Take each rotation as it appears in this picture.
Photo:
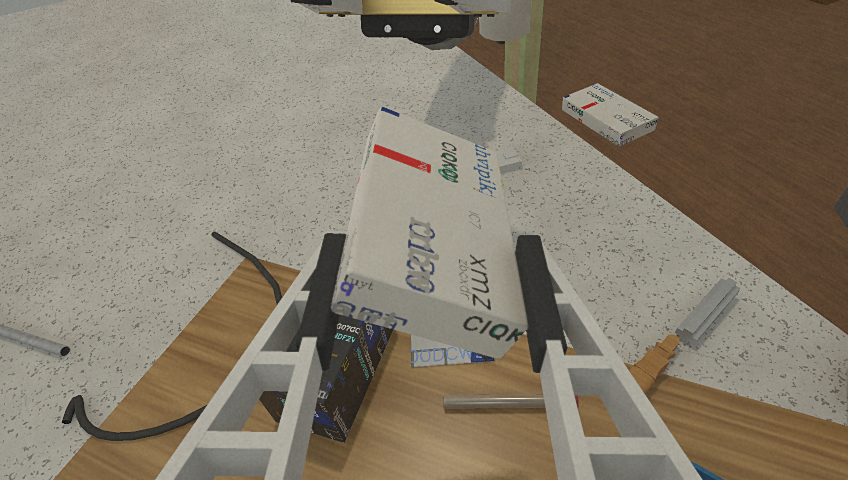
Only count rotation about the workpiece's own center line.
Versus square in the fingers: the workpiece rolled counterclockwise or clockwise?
clockwise
